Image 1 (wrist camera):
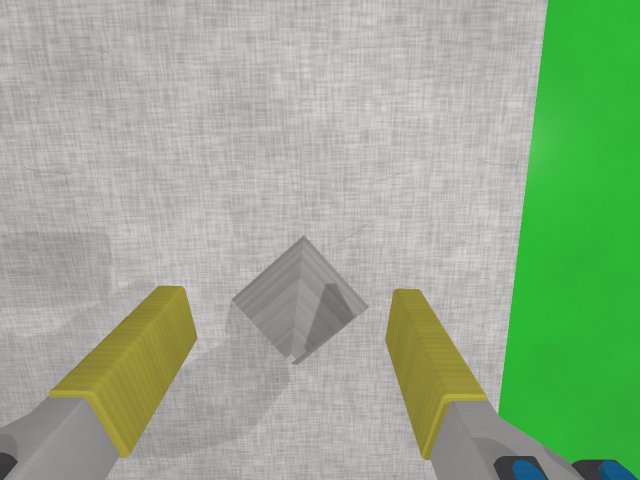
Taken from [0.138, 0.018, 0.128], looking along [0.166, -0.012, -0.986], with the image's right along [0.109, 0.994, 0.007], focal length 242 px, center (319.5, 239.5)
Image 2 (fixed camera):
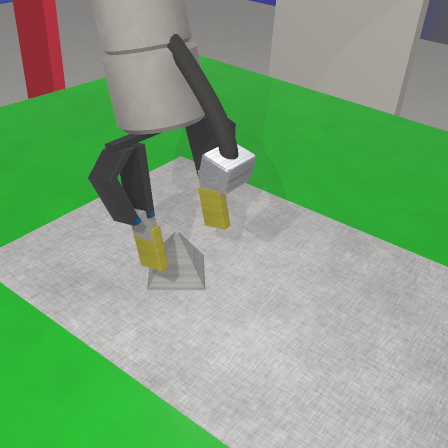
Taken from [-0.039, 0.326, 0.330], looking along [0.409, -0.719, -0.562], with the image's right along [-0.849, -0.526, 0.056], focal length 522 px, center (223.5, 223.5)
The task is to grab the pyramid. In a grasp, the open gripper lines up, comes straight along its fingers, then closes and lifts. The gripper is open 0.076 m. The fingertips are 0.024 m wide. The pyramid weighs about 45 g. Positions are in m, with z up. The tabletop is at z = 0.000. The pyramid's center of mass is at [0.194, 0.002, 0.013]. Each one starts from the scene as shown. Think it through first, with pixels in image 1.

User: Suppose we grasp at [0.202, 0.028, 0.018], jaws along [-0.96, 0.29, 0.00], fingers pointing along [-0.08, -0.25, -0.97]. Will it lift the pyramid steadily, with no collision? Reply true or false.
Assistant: Open fingertips: [336, 394] and [368, 253]
Their height above the table: 0.018 m
Way in: clear.
The fingers overlap it by 0.007 m from their tips.
They meet a corner or a slope.
That's too steep for friction to hold.
Answer: false

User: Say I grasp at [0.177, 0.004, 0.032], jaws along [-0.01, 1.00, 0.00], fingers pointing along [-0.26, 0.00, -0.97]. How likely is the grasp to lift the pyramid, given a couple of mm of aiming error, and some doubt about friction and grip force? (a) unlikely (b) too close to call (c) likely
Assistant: Open fingertips: [204, 307] and [385, 287]
Their height above the table: 0.032 m
Way in: clear.
The fingers overlap it by 0.020 m from their tips.
They meet a corner or a slope.
That's too steep for friction to hold.
Answer: a
